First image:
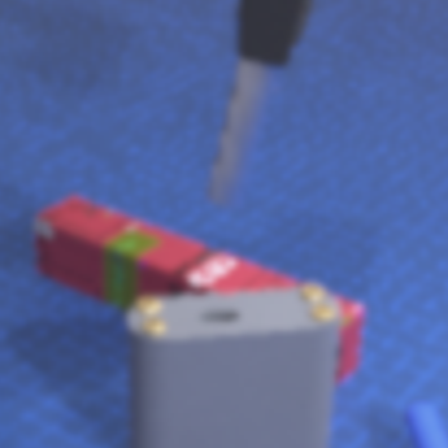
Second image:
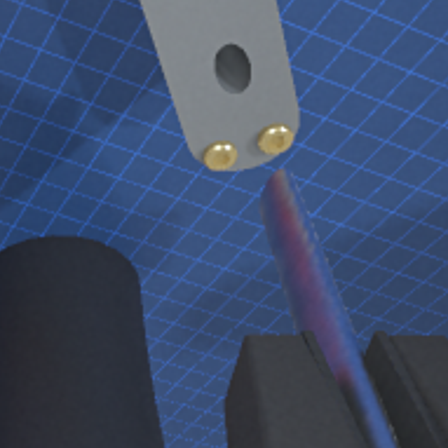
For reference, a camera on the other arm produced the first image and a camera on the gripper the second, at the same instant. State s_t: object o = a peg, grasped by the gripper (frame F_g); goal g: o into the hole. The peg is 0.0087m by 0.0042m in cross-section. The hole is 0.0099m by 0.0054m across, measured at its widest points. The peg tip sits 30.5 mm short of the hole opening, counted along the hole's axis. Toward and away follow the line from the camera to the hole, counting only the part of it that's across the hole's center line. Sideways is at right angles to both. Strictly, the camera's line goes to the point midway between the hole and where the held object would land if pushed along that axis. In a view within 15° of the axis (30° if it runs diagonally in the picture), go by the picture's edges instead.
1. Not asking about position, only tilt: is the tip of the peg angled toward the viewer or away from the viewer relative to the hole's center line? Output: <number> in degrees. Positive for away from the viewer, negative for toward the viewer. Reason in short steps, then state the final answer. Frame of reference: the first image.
If it were straight, the peg would be seen about 63° from end-on
It's seen about 66° from end-on
Its rear end leans 66 - 63 = 3° away from the viewer, so its tip points toward the viewer
So: -3
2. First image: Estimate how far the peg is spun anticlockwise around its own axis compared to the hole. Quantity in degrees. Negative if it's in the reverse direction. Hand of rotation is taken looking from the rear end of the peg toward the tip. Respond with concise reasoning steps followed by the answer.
Across its tip, its midline runs from (205, 196) to (241, 207)
Matched to the hole, that would run from (205, 199) to (241, 204)
So it's rolled about 25° clockwise
So: -25
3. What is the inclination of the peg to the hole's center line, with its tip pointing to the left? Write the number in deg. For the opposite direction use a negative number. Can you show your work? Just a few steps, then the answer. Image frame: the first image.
Tip at (223, 201)
20 mm back along its center line: (245, 119)
If it were straight, that would be at (226, 118)
The difference has a component of 19.1 px to the right
At about 4.69 px/mm, that's 19.1 / 4.69 = 4.1 mm
Its rear end leans asin(4.1 / 20) = 12° that way, so its tip points to the left
So: 12
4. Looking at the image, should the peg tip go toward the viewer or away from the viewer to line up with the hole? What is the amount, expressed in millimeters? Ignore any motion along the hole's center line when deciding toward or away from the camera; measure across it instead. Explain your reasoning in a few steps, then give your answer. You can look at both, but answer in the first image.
The first image: tip at (223, 201), hole at (218, 316)
The second image: tip at (276, 196), hole at (232, 69)
Let g be the gap along the axis, d the offset away from the first image's camera, and s the offset to the right in the first image
s ≈ 0.2 mm
In the first image it looks 25.5 mm out along the axis: 0.84 g + 0.54 d = 25.5
In the second image it looks 0.6 mm across the axis (right is positive): -0.97 d + 0.24 s = 0.6
Solving: g = 30.7 mm, d = -0.6 mm
So: away, 0.6 mm
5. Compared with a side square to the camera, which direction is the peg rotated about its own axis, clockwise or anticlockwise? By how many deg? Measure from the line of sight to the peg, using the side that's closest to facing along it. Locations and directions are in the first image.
Unclear from this view: somewhere between 30° clockwise and 21° anticlockwise. I'd look again from closer, or from another side.
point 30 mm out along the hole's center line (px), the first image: (222, 202)
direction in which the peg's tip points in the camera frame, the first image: [-0.20, 0.85, 0.49]
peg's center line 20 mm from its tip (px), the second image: (307, 283)
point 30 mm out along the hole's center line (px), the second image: (271, 195)
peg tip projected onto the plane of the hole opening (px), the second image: (236, 68)
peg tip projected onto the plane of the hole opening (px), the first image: (219, 317)
